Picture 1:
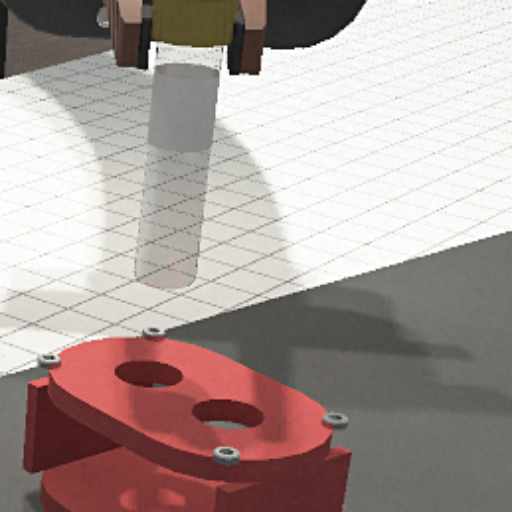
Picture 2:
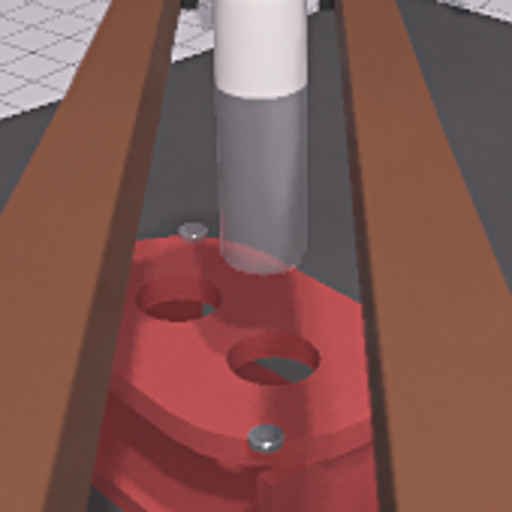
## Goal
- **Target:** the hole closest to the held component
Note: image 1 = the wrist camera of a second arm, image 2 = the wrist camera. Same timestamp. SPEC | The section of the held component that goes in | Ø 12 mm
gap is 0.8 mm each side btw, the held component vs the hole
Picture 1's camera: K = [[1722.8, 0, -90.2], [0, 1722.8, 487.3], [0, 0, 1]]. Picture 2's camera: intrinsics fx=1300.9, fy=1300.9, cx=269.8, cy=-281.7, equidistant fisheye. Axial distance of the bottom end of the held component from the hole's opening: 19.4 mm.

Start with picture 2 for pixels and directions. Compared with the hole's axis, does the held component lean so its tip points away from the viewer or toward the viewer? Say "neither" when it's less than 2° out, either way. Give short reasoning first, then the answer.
If it were straight, the held component would be seen about 59° from end-on
It's seen about 59° from end-on
Its back end leans 59 - 59 = 0°
=> neither

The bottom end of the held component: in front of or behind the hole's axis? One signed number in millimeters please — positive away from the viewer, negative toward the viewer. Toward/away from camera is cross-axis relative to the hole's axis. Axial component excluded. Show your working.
Picture 2: tip at (264, 254), hole at (273, 358)
Picture 1: tip at (164, 279), hole at (148, 373)
Let g be the gap along the axis, d the offset away from picture 2's camera, and s the offset to the right in picture 2
s ≈ -1.2 mm
In picture 2 it looks 14.7 mm out along the axis: 0.81 g + 0.59 d = 14.7
In picture 1 it looks 18.5 mm out along the axis: 0.92 g - 0.39 d - 0.02 s = 18.5
Solving: g = 19.4 mm, d = -1.7 mm
=> -1.7
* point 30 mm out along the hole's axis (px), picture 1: (163, 229)
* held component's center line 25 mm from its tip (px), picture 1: (178, 153)
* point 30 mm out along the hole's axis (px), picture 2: (272, 183)
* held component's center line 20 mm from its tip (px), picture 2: (261, 127)
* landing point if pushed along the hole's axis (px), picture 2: (265, 365)
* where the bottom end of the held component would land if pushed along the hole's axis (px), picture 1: (154, 371)

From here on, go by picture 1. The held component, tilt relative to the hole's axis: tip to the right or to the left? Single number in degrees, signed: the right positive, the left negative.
0
